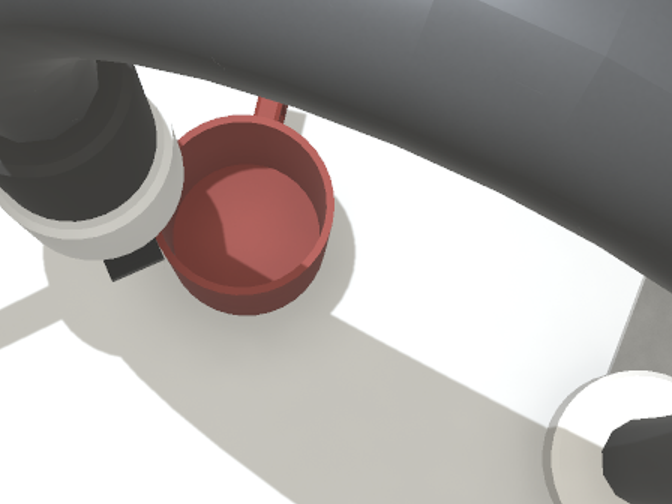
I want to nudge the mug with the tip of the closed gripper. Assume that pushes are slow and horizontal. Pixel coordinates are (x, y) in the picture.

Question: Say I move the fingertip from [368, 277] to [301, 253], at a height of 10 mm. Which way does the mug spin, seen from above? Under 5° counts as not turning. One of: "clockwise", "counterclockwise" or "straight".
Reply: straight
